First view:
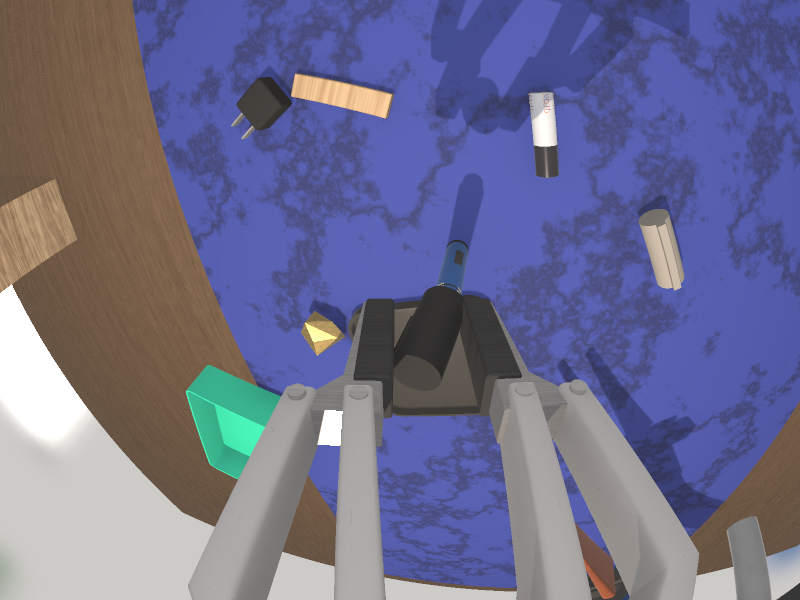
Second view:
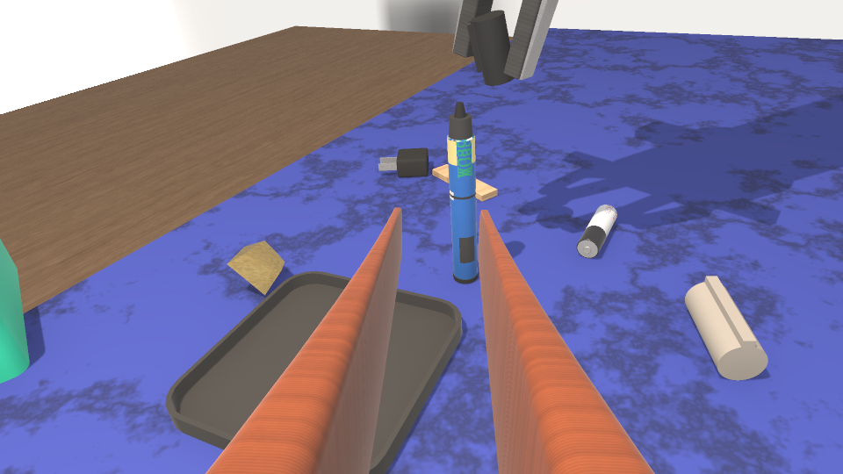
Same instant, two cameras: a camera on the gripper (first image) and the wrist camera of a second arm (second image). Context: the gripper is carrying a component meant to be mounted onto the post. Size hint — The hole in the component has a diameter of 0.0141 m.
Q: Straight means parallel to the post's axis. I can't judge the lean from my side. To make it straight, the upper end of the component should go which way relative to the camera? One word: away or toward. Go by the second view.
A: away
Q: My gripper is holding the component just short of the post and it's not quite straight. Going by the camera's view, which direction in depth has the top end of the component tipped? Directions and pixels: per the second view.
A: Toward the camera
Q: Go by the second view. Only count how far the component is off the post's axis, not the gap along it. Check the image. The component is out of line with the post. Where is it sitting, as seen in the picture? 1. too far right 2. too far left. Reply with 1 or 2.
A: 1
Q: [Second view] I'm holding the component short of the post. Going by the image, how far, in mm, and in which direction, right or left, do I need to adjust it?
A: 21.7 mm, left
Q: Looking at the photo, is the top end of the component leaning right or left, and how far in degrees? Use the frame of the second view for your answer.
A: Left, 11°
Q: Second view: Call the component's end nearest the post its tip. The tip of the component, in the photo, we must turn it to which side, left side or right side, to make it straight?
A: left
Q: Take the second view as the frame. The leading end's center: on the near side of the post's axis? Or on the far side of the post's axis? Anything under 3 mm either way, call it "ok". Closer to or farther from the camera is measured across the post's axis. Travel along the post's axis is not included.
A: far side
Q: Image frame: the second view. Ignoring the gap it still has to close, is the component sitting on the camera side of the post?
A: No
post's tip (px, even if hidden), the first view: x=432, y=359
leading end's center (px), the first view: x=444, y=303
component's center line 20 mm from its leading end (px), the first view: x=428, y=341
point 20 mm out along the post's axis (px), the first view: x=424, y=392
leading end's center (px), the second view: x=500, y=79
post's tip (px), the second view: x=459, y=102
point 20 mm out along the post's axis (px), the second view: x=458, y=64
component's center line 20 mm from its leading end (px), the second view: x=492, y=43
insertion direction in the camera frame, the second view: [0.07, 0.85, 0.52]
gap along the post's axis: 4.2 mm
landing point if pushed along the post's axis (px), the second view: x=500, y=87
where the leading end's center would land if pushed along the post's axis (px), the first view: x=446, y=297
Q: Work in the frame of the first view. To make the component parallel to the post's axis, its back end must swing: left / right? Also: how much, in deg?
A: 7 degrees right
